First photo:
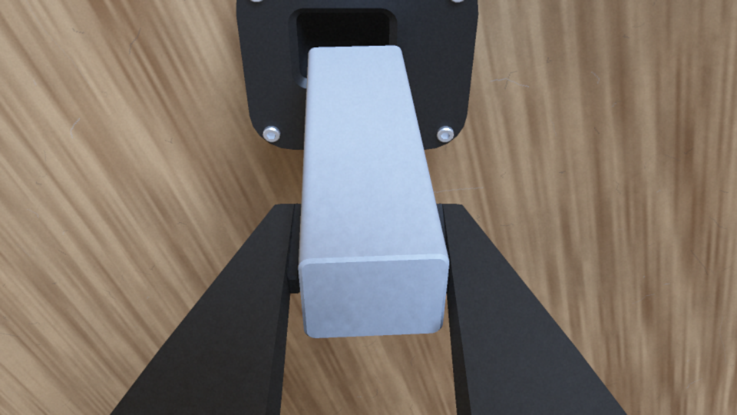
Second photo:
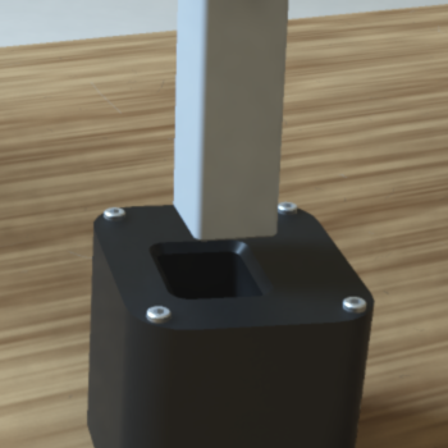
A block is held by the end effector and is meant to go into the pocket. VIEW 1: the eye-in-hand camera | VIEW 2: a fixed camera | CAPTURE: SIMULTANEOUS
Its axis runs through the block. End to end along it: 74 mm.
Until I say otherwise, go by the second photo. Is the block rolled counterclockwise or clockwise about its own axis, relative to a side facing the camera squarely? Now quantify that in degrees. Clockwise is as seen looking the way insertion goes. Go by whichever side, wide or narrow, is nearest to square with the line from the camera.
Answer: 15° counterclockwise
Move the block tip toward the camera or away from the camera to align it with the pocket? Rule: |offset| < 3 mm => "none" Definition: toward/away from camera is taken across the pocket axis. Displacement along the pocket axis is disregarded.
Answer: Toward
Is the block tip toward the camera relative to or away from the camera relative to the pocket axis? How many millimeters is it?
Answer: 3.8 mm away
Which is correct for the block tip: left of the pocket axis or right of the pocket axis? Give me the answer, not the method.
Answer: Right
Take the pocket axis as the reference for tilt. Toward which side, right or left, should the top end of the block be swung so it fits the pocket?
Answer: right
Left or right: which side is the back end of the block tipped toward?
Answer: Left
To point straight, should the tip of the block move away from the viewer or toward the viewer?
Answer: away
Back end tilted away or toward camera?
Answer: away
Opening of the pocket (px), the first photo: (343, 50)
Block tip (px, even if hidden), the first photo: (355, 78)
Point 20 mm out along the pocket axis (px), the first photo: (340, 89)
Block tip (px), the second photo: (224, 220)
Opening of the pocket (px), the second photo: (209, 268)
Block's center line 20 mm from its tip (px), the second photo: (227, 125)
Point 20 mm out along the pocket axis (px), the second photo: (216, 176)
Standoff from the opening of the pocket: 9.2 mm
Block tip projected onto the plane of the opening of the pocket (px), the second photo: (220, 261)
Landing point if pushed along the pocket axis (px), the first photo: (355, 61)
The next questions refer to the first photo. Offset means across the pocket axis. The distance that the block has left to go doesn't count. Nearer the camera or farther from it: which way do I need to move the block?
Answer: Nearer the camera.
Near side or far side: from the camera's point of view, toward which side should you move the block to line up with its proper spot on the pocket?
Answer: Near side
